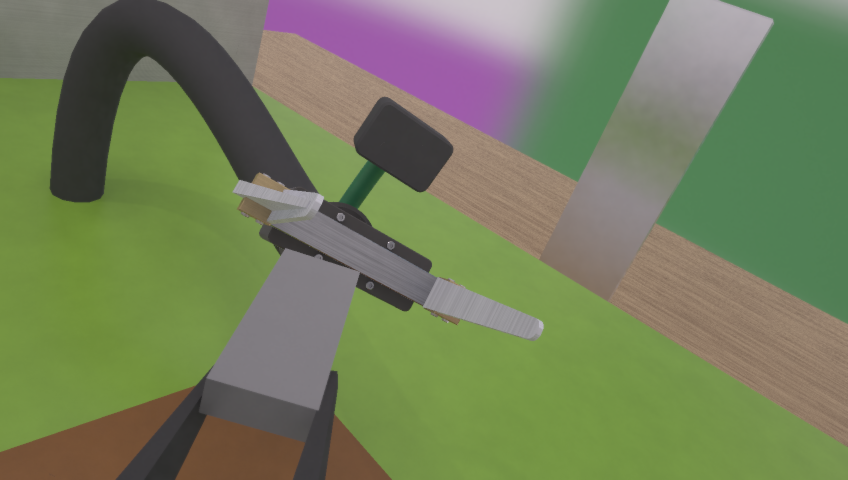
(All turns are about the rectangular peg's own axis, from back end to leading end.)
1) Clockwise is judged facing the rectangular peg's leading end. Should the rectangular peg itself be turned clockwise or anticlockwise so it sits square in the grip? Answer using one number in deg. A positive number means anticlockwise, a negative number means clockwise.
-15.6
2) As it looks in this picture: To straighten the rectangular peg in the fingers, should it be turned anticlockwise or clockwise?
Anticlockwise
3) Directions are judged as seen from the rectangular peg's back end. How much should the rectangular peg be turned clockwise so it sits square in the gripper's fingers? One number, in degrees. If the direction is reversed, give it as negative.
-15.6
